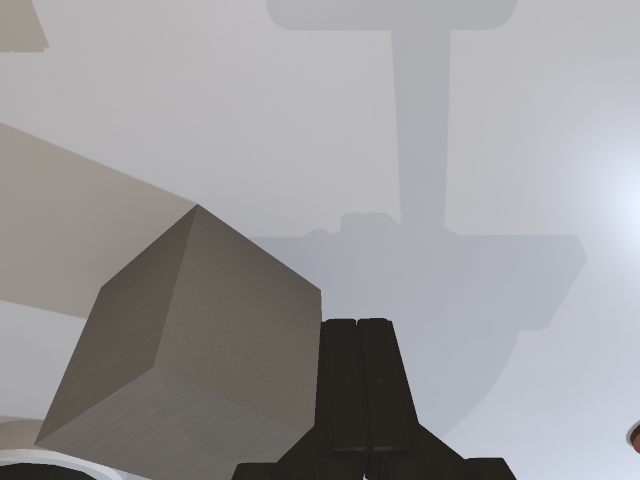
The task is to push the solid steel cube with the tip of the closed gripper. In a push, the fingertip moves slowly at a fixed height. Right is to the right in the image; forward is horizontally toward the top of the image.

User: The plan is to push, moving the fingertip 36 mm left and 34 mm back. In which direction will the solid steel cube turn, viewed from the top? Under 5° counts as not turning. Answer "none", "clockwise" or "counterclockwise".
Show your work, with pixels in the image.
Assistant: The push goes from [354, 337] to [231, 404].
In the image, it goes mostly left.
The center of mass is at [199, 355]. Projected to the push's height, it's at [186, 425].
The push's line passes through the center of mass.
Pushing left, through the center of mass, slides it with almost no turn.
Answer: none

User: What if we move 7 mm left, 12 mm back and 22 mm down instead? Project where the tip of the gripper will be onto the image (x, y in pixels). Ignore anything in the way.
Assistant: [322, 301]

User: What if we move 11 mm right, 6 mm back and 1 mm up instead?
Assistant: [396, 351]

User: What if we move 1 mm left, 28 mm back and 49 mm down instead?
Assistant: [337, 270]

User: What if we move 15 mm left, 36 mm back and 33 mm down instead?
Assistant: [301, 318]

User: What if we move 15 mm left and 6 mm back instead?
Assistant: [298, 352]

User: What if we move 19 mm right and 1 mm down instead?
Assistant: [429, 332]

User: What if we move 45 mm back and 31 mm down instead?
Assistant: [341, 337]
